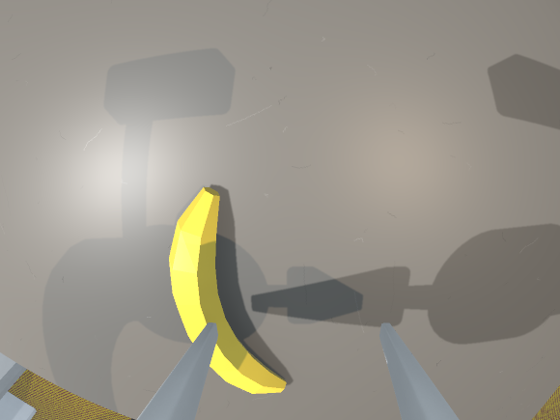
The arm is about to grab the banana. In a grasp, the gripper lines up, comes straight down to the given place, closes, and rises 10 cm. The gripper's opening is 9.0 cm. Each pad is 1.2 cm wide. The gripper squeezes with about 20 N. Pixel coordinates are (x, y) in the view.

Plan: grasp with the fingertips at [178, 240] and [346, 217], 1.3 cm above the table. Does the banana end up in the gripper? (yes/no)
no
